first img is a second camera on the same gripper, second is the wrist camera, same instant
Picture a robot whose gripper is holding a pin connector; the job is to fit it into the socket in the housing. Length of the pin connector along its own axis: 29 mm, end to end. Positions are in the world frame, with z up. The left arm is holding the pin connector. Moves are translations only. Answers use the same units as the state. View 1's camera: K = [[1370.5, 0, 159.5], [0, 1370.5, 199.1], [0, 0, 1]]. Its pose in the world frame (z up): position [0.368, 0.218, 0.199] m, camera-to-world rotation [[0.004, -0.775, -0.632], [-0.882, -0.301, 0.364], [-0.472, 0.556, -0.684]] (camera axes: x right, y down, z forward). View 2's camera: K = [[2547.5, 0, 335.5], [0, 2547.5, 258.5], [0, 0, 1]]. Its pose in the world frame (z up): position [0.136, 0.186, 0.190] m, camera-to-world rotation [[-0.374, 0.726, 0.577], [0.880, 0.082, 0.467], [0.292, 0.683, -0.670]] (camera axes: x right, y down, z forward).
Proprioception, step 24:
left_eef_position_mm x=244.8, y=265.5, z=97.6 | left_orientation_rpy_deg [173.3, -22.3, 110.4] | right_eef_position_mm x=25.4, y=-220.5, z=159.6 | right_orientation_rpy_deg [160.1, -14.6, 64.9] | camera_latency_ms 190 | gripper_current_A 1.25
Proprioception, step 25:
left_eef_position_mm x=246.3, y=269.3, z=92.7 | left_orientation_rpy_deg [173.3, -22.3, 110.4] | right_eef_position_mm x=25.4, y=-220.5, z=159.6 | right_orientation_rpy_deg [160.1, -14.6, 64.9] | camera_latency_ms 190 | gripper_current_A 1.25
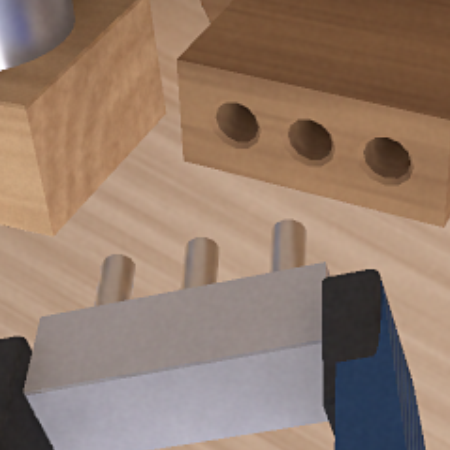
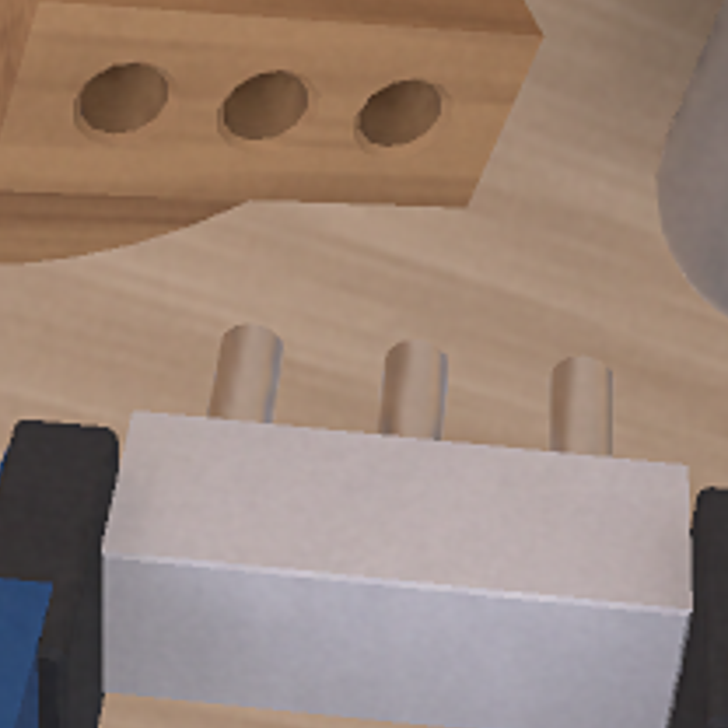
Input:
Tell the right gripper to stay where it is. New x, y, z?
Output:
x=25.4, y=-220.5, z=159.6
